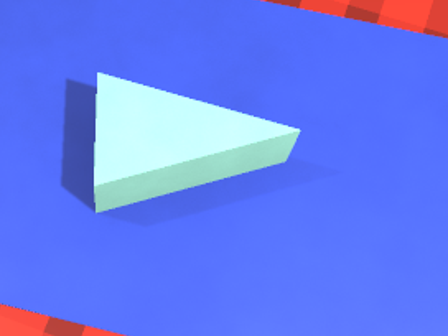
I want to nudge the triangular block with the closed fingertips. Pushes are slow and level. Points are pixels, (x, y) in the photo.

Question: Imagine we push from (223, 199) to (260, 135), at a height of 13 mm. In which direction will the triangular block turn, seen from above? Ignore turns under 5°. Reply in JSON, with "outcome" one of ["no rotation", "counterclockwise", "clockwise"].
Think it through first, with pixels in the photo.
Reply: In the photo, it goes mostly up.
The center of mass is at (161, 144).
The push's line passes right of the center of mass.
Pushing up, right of the center of mass, turns it counterclockwise.
Answer: {"outcome": "counterclockwise"}
